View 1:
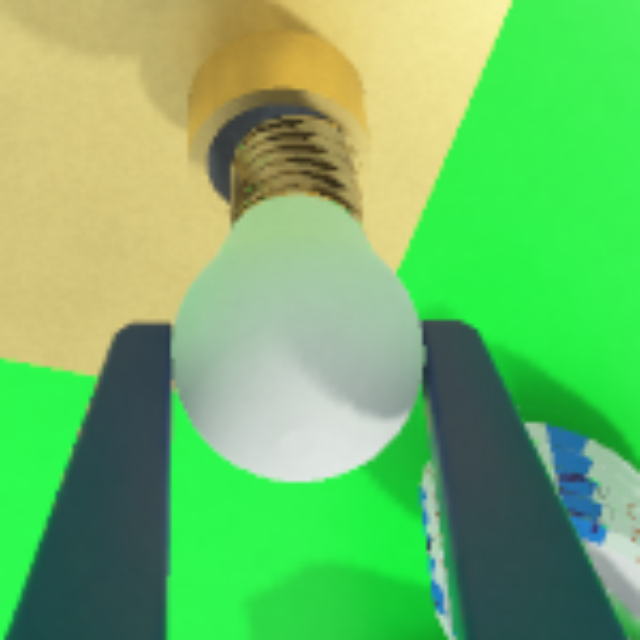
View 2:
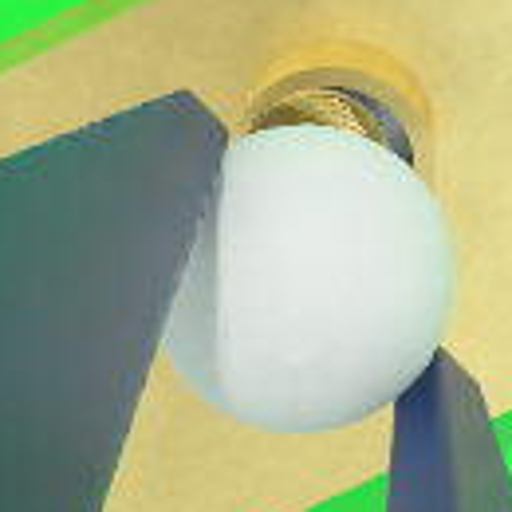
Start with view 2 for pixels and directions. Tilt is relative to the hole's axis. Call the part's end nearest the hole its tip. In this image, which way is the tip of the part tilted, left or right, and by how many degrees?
Left, 1.7 degrees

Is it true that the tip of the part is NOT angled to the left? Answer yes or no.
no

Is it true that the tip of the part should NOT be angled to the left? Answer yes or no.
yes

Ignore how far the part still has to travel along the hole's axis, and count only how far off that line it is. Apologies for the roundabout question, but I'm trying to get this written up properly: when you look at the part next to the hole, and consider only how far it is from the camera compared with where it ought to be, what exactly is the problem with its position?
It's too close to the camera

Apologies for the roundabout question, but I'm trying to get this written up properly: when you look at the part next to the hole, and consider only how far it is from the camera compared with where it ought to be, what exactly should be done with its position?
Move it farther from the camera

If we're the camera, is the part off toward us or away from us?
toward us

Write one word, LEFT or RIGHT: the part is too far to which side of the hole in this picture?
LEFT

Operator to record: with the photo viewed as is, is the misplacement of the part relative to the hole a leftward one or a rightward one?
Leftward
